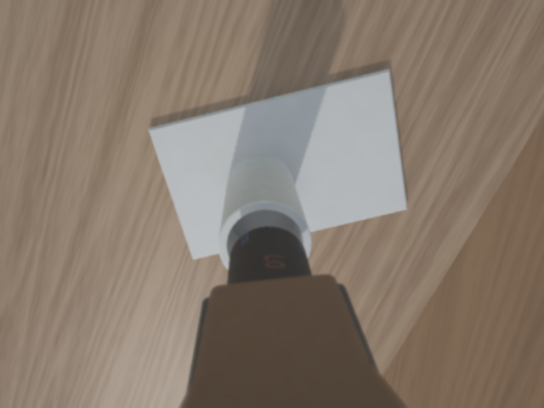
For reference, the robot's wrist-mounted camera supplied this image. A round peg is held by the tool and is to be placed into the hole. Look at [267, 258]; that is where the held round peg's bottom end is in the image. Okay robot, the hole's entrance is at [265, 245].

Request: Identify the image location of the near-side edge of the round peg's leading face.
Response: [265, 229]
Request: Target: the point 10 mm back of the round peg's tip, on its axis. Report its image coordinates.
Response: [269, 275]
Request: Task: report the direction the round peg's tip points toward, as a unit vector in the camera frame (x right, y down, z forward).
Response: [-0.05, -0.35, 0.93]
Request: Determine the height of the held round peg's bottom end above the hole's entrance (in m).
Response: 0.0092 m
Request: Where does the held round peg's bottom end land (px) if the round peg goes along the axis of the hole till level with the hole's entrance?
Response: [266, 245]
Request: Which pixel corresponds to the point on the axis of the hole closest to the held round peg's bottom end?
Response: [266, 259]
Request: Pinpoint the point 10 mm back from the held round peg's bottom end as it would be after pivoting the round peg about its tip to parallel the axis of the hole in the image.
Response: [269, 275]
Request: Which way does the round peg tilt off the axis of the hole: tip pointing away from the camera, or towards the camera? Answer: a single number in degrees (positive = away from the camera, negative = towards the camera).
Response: 0.0
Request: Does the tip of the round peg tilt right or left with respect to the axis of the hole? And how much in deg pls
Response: 0.0°
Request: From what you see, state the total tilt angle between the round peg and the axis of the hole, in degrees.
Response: 0.0°
